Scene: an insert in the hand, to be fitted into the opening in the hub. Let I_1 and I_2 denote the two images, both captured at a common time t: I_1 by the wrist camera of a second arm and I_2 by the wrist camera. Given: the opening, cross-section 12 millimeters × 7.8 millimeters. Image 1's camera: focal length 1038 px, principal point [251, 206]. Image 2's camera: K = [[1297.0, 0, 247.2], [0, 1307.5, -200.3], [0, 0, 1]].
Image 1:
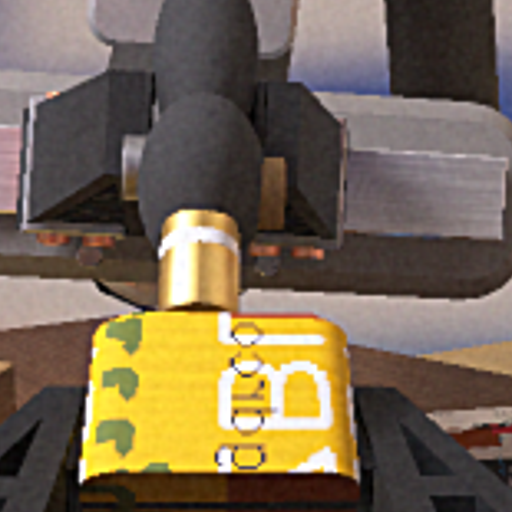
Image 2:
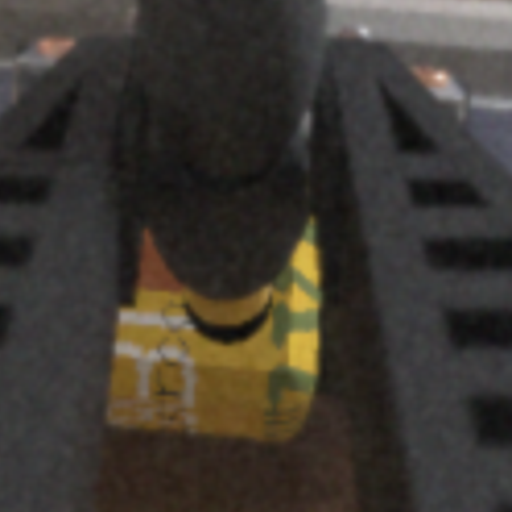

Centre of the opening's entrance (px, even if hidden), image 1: [195, 374]
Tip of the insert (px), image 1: [197, 333]
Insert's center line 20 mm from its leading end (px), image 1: [202, 168]
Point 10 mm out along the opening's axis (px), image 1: [197, 287]
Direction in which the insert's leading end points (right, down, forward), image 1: [0.01, 0.80, -0.61]
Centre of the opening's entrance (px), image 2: [230, 272]
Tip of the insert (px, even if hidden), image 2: [228, 257]
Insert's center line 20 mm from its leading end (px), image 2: [230, 150]
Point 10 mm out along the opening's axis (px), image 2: [230, 237]
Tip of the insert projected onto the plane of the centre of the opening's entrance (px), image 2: [228, 273]
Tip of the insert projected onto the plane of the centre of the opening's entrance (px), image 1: [196, 374]
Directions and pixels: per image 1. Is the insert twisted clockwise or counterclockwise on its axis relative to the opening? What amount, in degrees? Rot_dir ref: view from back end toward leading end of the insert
1° counterclockwise
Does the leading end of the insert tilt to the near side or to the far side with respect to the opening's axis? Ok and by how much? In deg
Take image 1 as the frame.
5° to the far side
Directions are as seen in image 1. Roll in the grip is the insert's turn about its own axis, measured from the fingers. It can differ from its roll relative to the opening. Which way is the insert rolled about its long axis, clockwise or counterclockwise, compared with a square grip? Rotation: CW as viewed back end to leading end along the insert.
Clockwise
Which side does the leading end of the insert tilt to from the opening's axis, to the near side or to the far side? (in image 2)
Near side
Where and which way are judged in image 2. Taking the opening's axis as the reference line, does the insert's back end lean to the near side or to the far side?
Far side
